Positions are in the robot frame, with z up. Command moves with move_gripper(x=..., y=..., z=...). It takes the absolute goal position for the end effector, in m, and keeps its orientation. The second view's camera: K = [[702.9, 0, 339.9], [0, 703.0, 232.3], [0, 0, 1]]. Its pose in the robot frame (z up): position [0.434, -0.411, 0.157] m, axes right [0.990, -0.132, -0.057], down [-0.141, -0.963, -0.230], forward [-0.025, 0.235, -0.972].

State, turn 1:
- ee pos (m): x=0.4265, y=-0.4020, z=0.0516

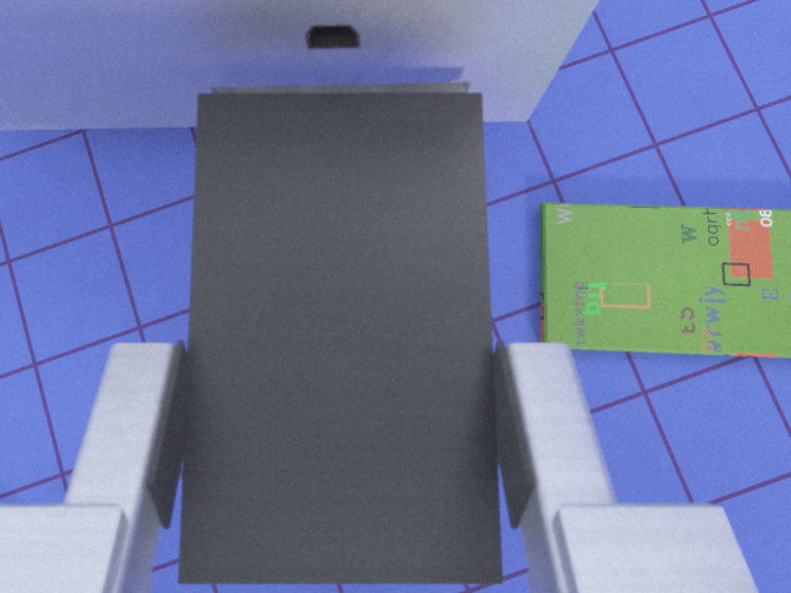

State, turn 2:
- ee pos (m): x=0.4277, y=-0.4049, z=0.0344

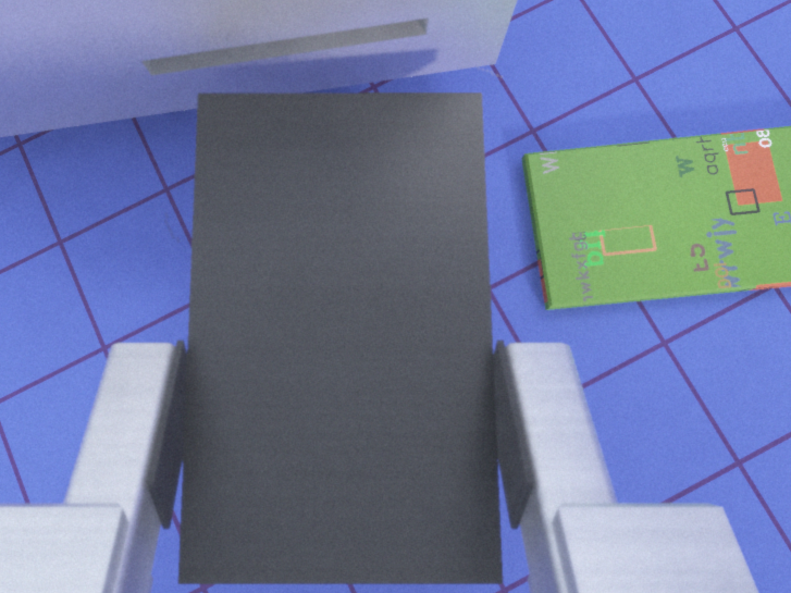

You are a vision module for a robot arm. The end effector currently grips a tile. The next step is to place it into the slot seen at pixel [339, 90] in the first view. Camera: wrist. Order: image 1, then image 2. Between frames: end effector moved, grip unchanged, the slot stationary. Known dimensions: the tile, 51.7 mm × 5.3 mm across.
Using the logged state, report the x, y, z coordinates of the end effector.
x=0.4277, y=-0.4049, z=0.0344
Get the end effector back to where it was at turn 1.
move_gripper(x=0.4265, y=-0.4020, z=0.0516)
